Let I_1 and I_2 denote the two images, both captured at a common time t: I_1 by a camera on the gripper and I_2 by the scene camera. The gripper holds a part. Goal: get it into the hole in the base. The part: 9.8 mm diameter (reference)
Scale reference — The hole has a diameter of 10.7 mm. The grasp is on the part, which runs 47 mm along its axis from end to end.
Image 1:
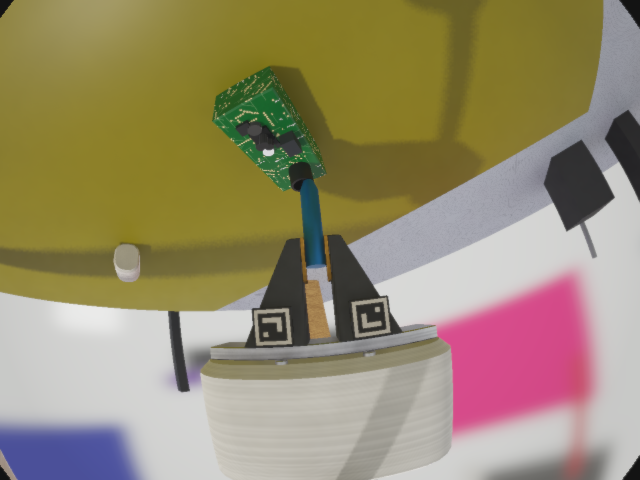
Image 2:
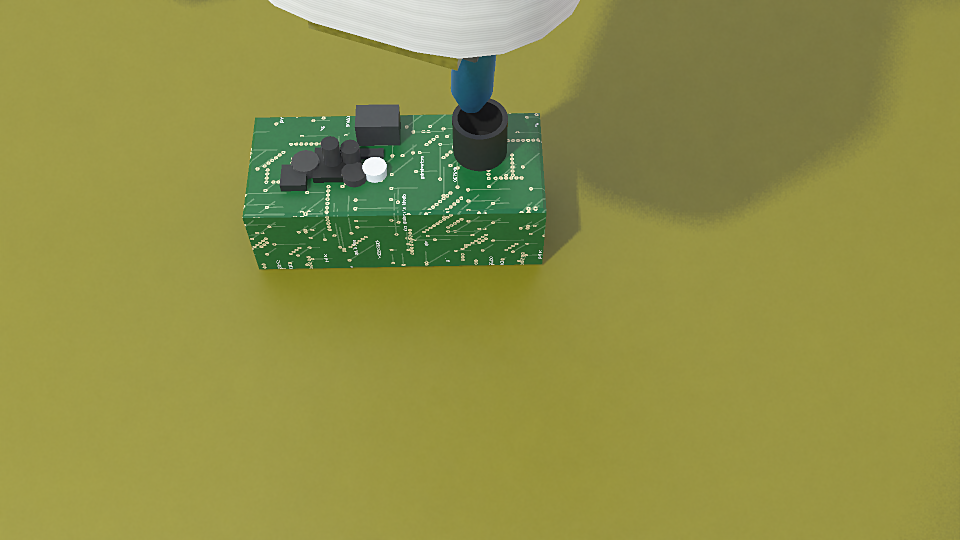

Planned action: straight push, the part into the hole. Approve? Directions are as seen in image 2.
No. Tilt the part's tail end 3° left and 8° away from the camera, pivoting on its leading end. Shift the part 0.2 cm right and 0.4 cm towards the camera. Then guide it straight in.
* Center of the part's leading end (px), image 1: [308, 181]
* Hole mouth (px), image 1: [302, 185]
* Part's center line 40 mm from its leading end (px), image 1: [314, 252]
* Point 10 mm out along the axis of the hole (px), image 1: [306, 199]
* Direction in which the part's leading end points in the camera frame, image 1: [-0.09, -0.95, 0.29]
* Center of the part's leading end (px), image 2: [470, 103]
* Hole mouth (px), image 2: [480, 117]
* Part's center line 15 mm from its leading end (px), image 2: [473, 64]
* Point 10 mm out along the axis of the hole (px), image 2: [479, 88]
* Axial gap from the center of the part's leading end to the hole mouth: 0.1 cm
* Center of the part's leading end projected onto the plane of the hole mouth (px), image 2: [470, 105]
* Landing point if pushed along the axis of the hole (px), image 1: [307, 180]
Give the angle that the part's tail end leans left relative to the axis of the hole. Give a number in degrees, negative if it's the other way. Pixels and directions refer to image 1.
7
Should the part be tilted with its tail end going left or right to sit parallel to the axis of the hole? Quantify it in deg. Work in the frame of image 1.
Right, 7°
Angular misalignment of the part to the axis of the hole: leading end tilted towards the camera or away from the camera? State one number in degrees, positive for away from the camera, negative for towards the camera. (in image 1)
-4
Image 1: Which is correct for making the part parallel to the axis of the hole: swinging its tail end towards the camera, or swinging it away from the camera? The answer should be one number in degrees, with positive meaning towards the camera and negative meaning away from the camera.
4
